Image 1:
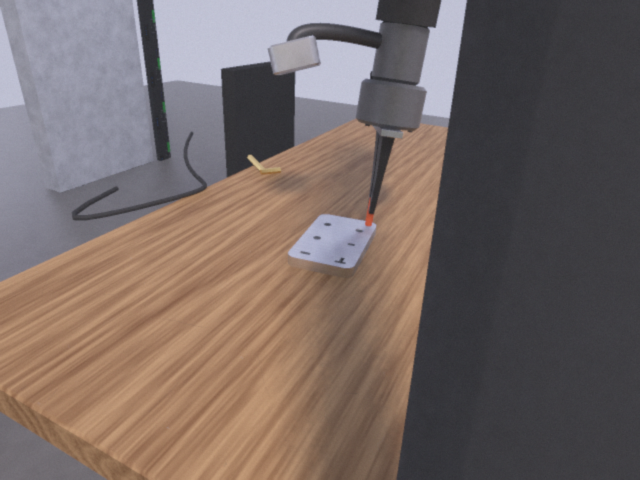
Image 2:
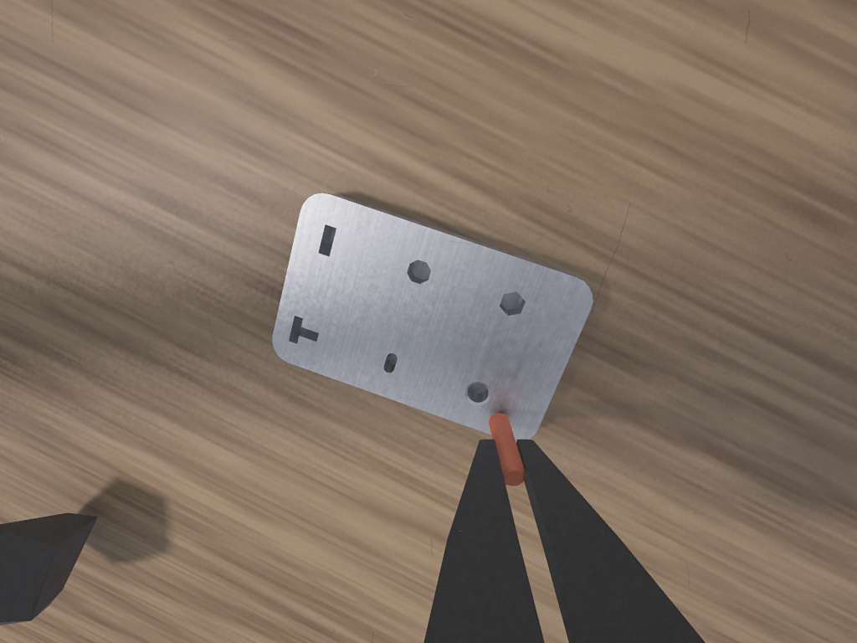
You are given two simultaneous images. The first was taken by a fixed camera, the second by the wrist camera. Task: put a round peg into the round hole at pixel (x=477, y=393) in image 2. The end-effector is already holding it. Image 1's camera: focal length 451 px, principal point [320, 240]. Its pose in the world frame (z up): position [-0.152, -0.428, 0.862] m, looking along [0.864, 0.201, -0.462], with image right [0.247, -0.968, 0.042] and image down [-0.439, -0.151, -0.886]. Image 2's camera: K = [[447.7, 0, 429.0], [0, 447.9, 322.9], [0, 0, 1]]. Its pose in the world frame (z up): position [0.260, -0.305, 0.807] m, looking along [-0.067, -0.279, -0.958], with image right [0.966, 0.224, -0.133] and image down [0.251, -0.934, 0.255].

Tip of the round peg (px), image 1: [368, 225]
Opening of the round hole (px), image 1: [359, 230]
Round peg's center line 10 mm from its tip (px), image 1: [369, 216]
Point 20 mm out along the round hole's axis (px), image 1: [361, 213]
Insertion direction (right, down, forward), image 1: [-0.04, 0.89, 0.46]
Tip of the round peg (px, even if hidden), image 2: [498, 420]
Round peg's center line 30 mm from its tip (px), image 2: [512, 475]
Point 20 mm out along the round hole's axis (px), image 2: [476, 418]
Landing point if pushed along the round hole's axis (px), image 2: [498, 417]
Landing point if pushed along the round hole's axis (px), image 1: [367, 227]

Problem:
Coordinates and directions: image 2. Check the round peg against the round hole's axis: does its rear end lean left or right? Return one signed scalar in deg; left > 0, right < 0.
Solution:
-7

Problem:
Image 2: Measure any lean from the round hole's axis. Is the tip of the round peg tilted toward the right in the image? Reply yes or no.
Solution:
no

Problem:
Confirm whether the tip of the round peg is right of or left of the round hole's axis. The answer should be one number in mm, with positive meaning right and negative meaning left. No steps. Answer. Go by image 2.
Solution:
8

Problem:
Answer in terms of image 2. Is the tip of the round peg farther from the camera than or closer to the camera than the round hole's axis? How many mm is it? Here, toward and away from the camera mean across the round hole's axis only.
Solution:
Farther, 9 mm

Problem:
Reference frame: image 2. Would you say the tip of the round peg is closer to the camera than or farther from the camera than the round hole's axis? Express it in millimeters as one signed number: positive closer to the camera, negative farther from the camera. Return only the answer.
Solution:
-9

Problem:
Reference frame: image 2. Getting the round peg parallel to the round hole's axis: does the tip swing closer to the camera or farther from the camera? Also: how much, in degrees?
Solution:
Farther, 6 degrees
